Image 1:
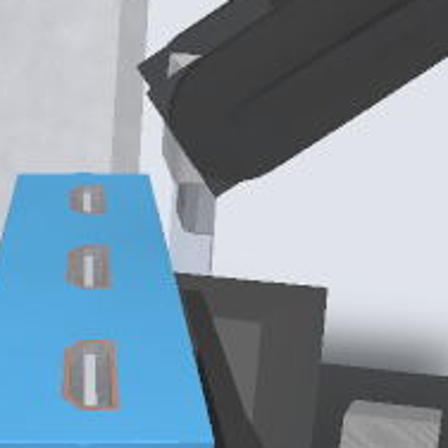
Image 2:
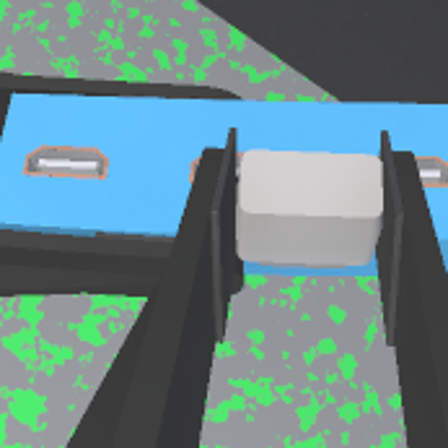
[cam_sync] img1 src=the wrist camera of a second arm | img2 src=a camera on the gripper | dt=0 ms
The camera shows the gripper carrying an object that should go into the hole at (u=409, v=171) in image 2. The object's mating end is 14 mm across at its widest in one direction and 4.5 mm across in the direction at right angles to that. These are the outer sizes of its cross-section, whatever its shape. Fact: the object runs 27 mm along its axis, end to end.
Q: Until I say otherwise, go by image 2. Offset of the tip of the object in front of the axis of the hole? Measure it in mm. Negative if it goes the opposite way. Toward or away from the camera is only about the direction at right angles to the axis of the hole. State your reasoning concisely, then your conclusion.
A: Image 2: tip at (302, 255), hole at (409, 171)
Image 1: tip at (192, 221), hole at (87, 199)
Let g be the gap along the axis, d the offset away from image 2's camera, and s the offset to the right in image 2
s ≈ -16.3 mm
In image 2 it looks -17.2 mm out along the axis: 0.5 g + 0.86 d + 0.09 s = -17.2
In image 1 it looks -3.7 mm out along the axis: 0.94 g + 0.04 d + 0.33 s = -3.7
Solving: g = 2.6 mm, d = -19.8 mm
Answer: 19.8

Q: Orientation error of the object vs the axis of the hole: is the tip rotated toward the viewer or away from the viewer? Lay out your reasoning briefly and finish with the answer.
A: If it were straight, the object would be seen about 24° from end-on
It's seen about 21° from end-on
Its rear end leans 24 - 21 = 3° toward the viewer, so its tip points away from the viewer
Answer: away

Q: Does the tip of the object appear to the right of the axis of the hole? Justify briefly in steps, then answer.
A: Tip at (302, 255), hole at (409, 171)
Gap along the axis ≈ 2.7 mm
Pushed straight in, it lands at (302, 261)
Its miss has a component of 94.8 px to the left
Scale that way ≈ 5.81 px/mm
Offset = 94.8 / 5.81 = 16.3 mm
Answer: no

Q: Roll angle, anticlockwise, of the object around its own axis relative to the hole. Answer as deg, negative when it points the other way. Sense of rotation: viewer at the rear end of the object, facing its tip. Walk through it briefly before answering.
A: Across its tip, its midline runs from (259, 253) to (344, 256)
Matched to the hole, that would run from (259, 253) to (344, 256)
So it's rolled about 0°
Answer: 0
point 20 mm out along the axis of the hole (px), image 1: (87, 96)
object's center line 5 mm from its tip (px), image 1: (194, 192)
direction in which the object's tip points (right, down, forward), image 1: [-0.05, 0.96, 0.29]
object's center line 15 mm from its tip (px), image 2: (307, 218)
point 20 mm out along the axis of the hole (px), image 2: (422, 109)
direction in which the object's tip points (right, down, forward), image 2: [-0.06, 0.59, 0.80]
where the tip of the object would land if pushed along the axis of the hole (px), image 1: (191, 236)
